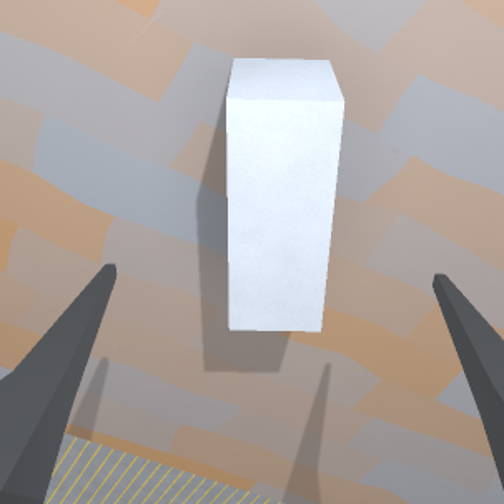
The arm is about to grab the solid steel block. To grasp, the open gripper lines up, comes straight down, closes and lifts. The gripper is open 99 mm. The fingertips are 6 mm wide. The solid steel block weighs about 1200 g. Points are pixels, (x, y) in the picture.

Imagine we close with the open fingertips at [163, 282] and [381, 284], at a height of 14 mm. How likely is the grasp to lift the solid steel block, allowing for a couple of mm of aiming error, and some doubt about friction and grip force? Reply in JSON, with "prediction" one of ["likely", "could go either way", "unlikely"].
{"prediction": "could go either way"}
